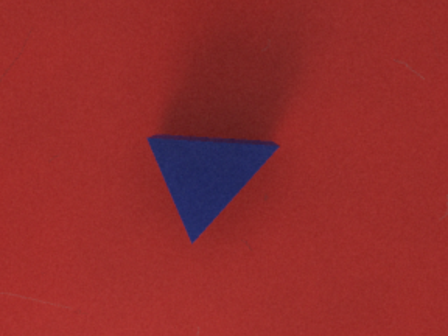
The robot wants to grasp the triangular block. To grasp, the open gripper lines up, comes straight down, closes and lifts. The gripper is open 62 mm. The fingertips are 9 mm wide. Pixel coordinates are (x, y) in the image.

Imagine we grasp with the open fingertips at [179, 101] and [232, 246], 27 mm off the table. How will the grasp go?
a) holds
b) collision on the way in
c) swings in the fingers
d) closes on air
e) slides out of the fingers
a
